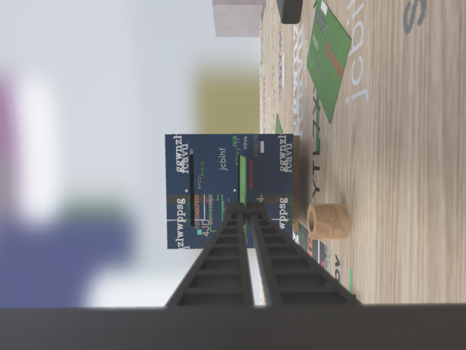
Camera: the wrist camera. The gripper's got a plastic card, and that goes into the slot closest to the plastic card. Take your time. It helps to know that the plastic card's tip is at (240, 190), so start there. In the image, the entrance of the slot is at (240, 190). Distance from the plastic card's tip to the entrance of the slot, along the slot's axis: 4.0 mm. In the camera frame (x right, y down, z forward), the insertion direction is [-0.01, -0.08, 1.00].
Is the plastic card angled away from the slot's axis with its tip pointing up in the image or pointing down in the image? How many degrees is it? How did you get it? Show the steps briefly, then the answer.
Tip at (240, 190)
50 mm back along its center line: (242, 200)
If it were straight, that would be at (243, 200)
The difference has a component of 0.1 px down in the image
At about 1.61 px/mm, that's 0.1 / 1.61 = 0.1 mm
Its tail end leans asin(0.1 / 50) = 0° that way
Answer: 0°

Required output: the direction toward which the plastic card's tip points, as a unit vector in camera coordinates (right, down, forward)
[-0.01, -0.08, 1.00]

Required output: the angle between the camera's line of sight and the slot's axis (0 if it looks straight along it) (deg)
8°

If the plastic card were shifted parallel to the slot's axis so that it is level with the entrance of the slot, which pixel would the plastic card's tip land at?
(240, 189)

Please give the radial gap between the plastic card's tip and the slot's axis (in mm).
0.8 mm
